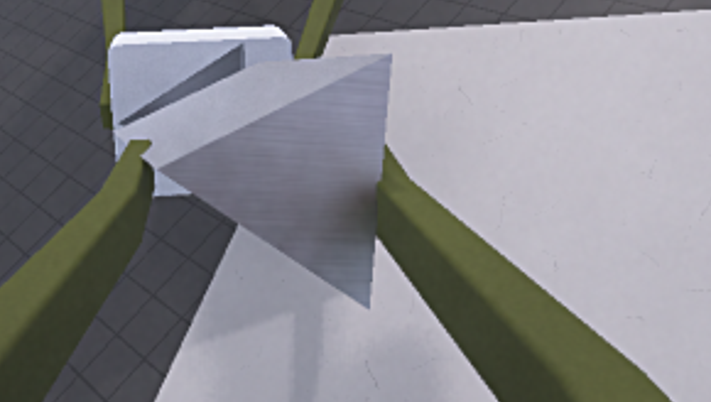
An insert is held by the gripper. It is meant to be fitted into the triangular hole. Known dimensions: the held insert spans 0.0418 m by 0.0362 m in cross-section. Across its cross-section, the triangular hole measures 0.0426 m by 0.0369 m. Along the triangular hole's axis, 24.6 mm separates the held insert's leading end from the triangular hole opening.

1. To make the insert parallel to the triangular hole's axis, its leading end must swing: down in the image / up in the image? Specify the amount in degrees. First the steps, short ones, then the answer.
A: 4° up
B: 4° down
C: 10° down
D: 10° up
Leading end at (207, 138)
50 mm back along its center line: (248, 154)
If it were straight, that would be at (215, 197)
The difference has a component of 39.5 px up in the image
At about 4.66 px/mm, that's 39.5 / 4.66 = 8.5 mm
Its back end leans asin(8.5 / 50) = 10° that way, so its leading end points down in the image
=> D
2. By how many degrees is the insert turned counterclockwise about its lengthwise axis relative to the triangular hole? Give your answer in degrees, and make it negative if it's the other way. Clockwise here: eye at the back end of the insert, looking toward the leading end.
-9
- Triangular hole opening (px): (204, 118)
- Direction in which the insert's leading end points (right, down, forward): [-0.26, -0.08, 0.96]
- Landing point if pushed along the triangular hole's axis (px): (204, 117)
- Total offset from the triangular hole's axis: 0.2 mm
